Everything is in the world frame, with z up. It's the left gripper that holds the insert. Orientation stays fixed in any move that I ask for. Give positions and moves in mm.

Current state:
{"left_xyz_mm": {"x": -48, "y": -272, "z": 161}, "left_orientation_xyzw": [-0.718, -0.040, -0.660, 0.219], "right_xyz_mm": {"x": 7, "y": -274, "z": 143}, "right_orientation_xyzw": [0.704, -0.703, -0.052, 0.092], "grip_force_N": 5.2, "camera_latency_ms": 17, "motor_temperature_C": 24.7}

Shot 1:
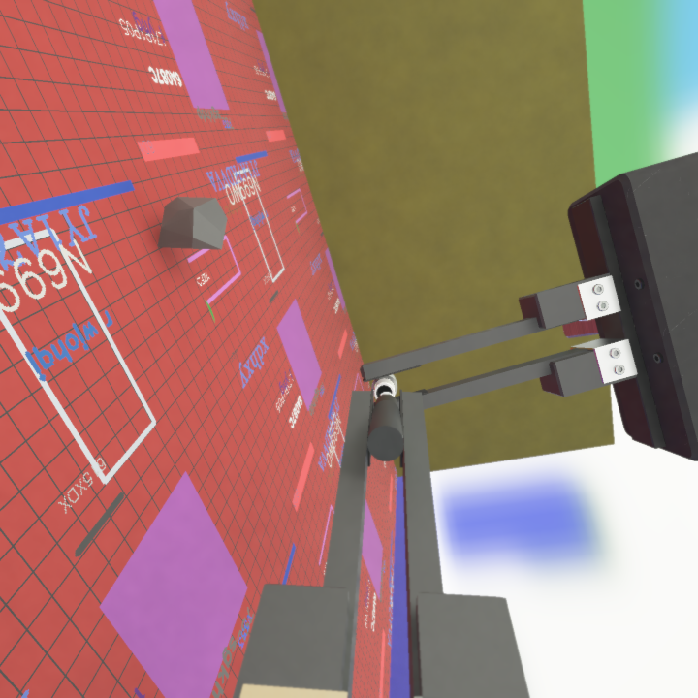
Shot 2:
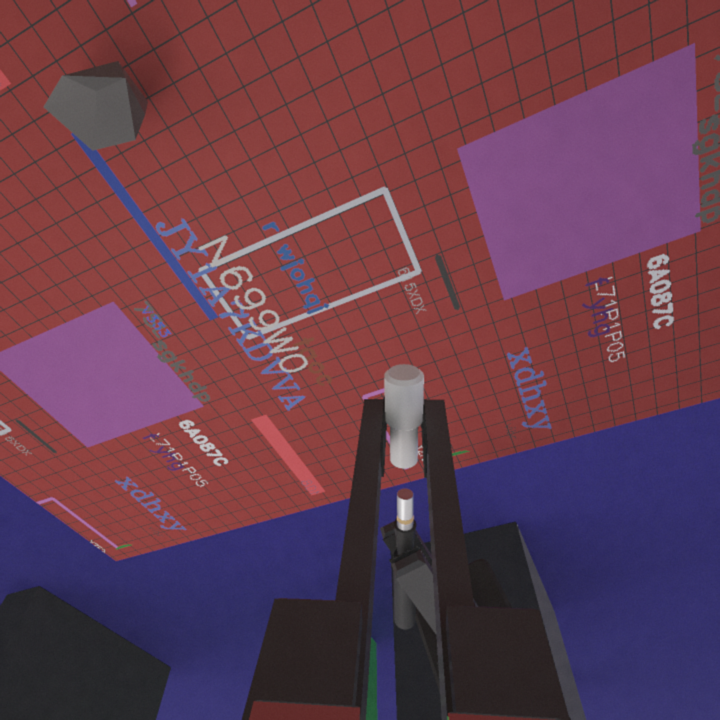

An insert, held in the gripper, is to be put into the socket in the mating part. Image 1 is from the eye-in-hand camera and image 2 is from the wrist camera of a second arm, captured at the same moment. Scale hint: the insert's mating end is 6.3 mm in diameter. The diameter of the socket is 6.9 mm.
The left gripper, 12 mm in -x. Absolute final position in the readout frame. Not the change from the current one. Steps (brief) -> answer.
Now at {"x": -48, "y": -272, "z": 161}
Move by {"x": -12, "y": 0, "z": 0}
x: -48 - 12 = -60
y: -272 + 0 = -272
z: 161 + 0 = 161
Answer: {"x": -60, "y": -272, "z": 161}
